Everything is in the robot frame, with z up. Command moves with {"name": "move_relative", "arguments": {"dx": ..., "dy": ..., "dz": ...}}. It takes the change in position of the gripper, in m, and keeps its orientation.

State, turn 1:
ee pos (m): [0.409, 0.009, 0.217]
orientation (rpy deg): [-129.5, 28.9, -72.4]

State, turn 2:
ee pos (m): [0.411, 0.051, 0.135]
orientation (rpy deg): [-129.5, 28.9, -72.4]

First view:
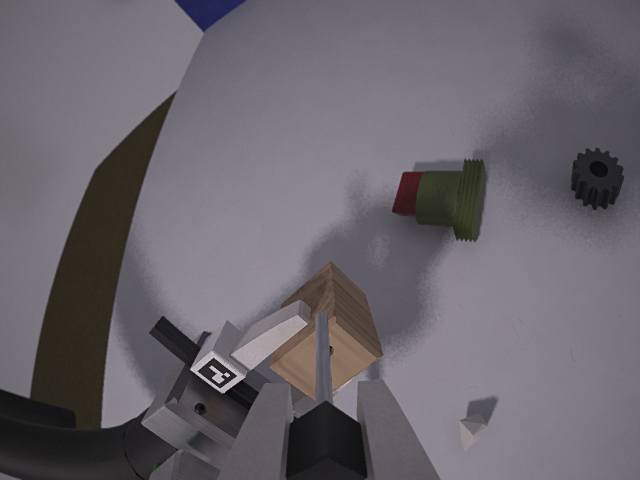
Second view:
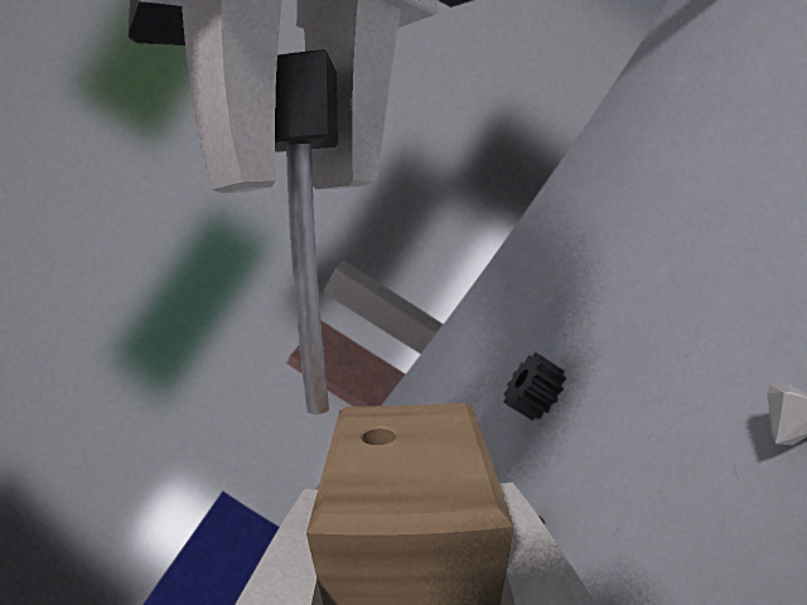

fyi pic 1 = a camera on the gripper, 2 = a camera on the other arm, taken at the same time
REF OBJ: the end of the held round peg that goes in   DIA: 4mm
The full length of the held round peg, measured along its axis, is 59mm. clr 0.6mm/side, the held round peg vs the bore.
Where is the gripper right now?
[0.411, 0.051, 0.135]

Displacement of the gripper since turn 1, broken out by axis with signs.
[0.002, 0.042, -0.082]
